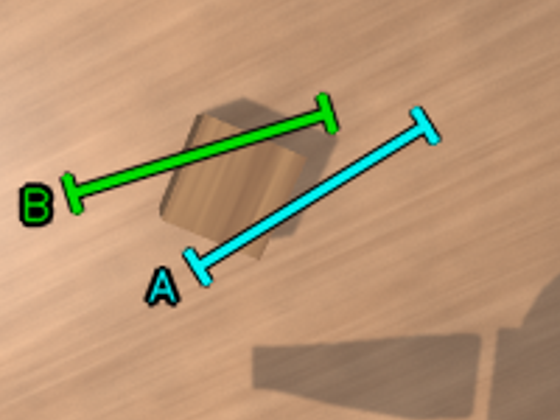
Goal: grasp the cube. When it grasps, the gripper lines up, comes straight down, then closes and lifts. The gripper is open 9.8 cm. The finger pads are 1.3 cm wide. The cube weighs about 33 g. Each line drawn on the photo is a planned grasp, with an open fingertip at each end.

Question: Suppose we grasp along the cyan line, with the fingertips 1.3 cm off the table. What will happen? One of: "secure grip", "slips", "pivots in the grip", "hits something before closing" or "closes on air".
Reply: slips
